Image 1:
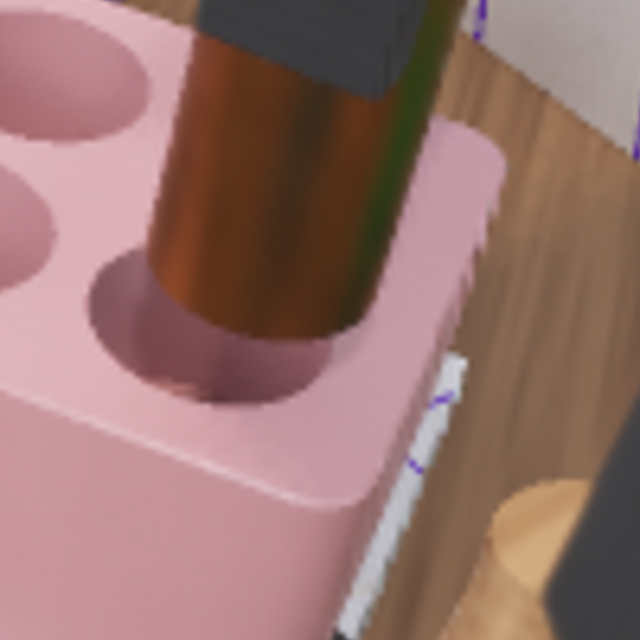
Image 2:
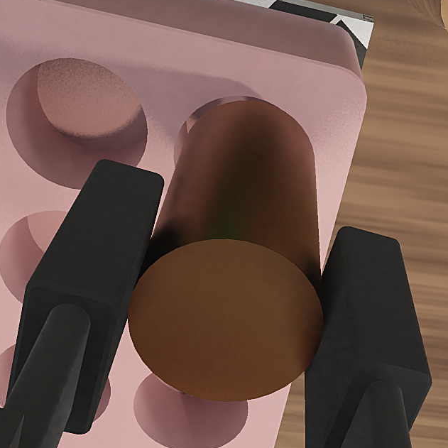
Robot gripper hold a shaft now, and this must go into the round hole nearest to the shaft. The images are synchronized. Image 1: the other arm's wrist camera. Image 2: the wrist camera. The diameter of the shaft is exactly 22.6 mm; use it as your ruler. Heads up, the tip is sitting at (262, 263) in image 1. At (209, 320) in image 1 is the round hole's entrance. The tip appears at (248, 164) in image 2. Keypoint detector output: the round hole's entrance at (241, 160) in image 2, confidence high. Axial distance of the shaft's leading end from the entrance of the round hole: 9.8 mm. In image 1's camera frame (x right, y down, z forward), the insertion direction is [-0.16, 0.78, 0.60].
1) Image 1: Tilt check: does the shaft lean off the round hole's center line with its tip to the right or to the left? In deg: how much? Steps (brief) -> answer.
Tip at (262, 263)
20 mm back along its center line: (307, 94)
If it were straight, that would be at (307, 94)
The difference has a component of 0.0 px to the left
At about 11.07 px/mm, that's 0.0 / 11.07 = 0.0 mm
Its tail end leans asin(0.0 / 20) = 0° that way
Final answer: 0°
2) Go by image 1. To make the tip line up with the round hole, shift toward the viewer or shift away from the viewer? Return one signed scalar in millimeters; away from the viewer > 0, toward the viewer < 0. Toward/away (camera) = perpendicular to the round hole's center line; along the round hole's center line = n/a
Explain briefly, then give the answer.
Image 1: tip at (262, 263), round hole at (209, 320)
Image 2: tip at (248, 164), round hole at (241, 160)
Let g be the gap along the axis, d the offset away from image 1's camera, and s the offset to the right in image 1
s ≈ 3.4 mm
In image 1 it looks 6.6 mm out along the axis: 0.78 g + 0.63 d - 0.01 s = 6.6
In image 2 it looks 1.3 mm across the axis (right is positive): -0.99 d - 0.11 s = 1.3
Solving: g = 9.9 mm, d = -1.7 mm
Final answer: 1.7
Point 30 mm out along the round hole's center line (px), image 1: (274, 73)
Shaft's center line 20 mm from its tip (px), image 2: (241, 216)
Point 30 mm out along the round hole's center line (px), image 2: (229, 236)
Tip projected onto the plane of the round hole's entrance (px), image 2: (251, 143)
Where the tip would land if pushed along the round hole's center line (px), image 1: (241, 340)
